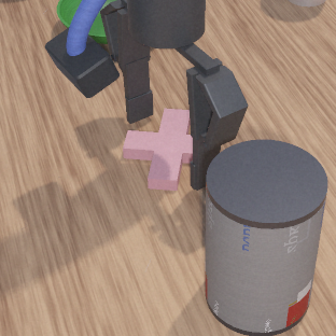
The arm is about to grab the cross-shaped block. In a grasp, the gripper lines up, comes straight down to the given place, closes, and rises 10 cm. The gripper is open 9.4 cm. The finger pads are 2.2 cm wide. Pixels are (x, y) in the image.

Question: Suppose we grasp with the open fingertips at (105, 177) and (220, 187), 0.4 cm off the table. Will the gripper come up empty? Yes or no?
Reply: No
